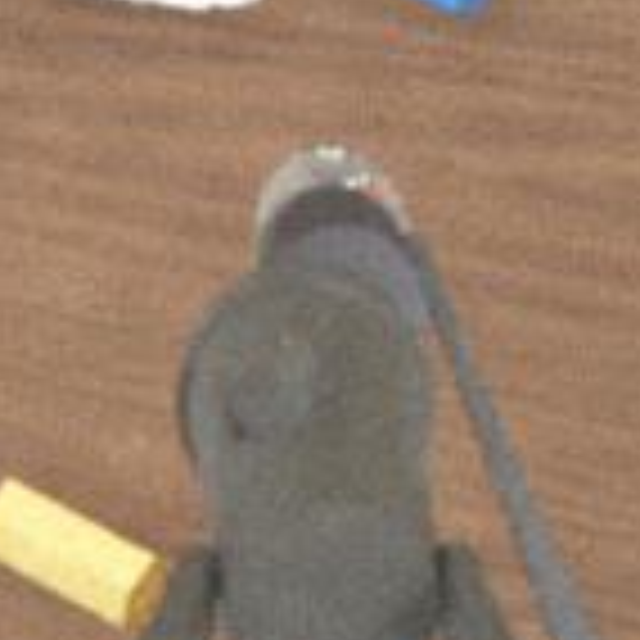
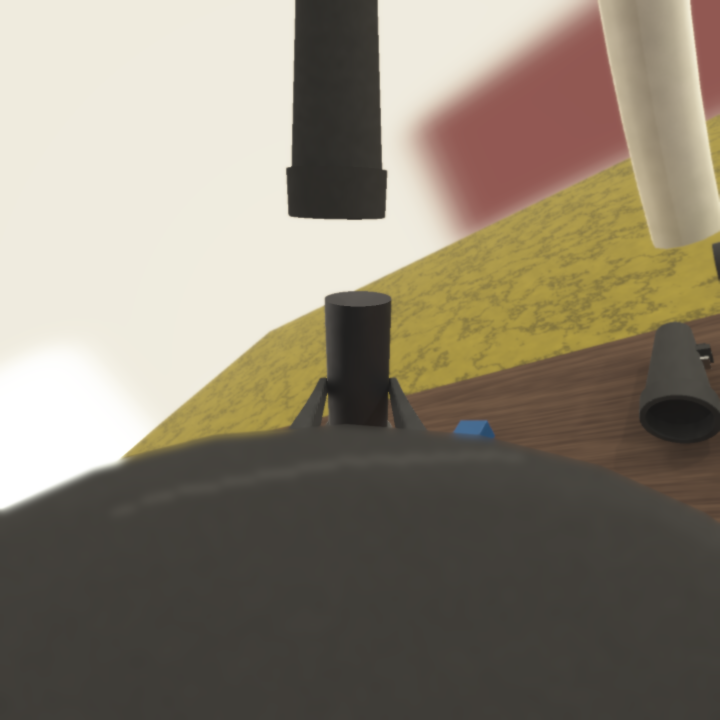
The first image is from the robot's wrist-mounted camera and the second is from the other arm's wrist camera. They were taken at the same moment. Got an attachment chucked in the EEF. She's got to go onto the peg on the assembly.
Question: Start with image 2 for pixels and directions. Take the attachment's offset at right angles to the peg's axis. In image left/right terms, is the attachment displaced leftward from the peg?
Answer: Yes

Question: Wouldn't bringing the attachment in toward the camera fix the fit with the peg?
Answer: No
